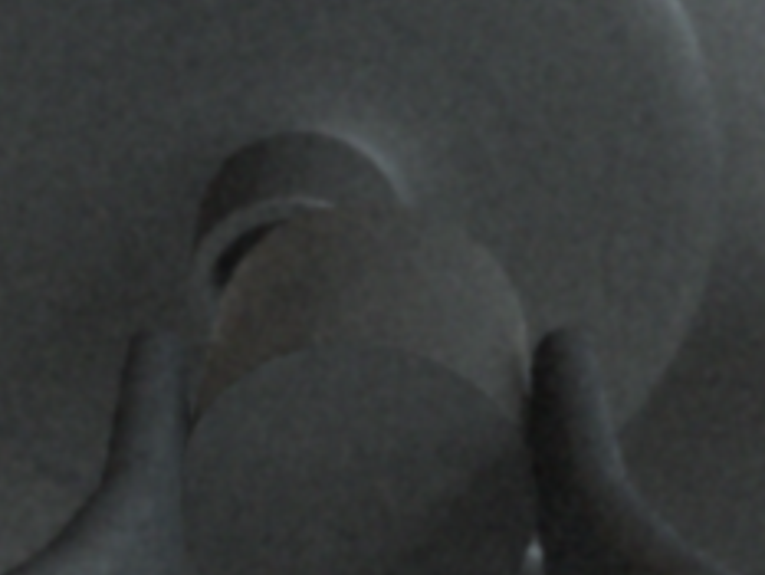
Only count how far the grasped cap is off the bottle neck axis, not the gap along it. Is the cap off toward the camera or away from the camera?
toward the camera
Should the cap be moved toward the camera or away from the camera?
away from the camera
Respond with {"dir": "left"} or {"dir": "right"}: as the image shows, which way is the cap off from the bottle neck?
{"dir": "right"}
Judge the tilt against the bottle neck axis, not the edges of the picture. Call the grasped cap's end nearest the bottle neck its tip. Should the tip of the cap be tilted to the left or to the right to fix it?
The tip should be tilted to the left.
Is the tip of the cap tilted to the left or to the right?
The tip is tilted to the right.
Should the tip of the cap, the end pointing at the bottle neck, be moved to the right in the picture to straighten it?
No
